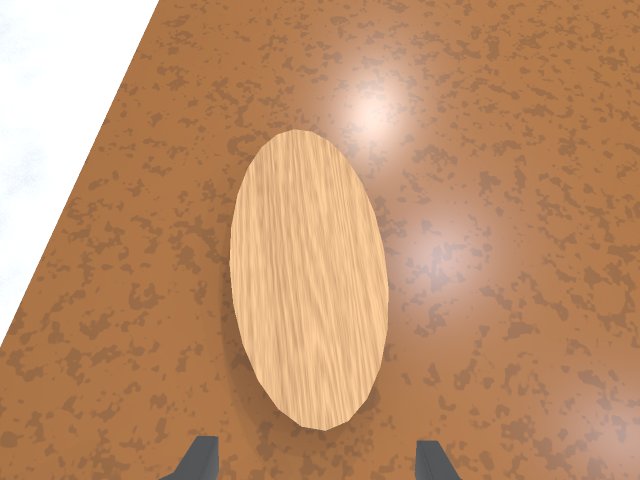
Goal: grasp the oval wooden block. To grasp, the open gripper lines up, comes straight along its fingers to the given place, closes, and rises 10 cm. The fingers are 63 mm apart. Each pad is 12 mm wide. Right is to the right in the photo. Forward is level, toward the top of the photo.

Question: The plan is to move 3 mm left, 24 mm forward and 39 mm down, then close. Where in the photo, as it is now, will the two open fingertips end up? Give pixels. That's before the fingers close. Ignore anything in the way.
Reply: (235, 388) and (383, 391)

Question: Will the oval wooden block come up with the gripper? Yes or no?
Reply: No
